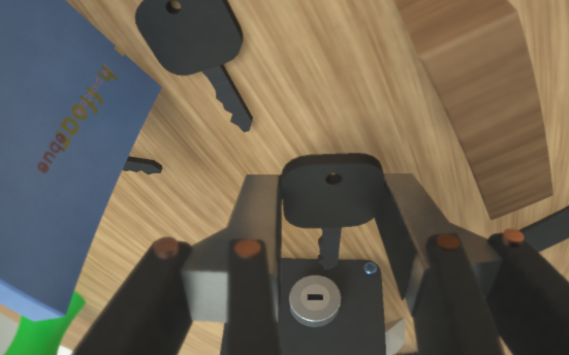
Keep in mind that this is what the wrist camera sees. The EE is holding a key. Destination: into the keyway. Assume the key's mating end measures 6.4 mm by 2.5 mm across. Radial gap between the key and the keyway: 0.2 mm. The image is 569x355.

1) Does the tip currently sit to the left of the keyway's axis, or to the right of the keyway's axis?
right

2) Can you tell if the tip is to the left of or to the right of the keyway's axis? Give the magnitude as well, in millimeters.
right, 3.1 mm

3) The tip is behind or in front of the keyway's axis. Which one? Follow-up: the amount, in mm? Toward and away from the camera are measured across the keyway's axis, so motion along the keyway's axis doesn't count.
in front, 4.6 mm

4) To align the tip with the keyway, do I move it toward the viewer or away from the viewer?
away

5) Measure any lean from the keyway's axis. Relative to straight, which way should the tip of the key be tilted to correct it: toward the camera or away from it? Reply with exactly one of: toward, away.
away

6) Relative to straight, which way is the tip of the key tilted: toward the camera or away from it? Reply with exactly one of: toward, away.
toward

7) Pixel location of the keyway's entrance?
(315, 297)

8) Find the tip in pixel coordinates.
(326, 266)

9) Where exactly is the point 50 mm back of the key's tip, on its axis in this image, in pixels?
(334, 159)

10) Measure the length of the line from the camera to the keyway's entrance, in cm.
16.5 cm

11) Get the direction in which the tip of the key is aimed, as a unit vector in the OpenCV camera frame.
[0.05, 0.74, 0.67]

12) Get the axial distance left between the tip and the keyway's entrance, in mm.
39.2 mm

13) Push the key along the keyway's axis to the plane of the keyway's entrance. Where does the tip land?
(321, 307)
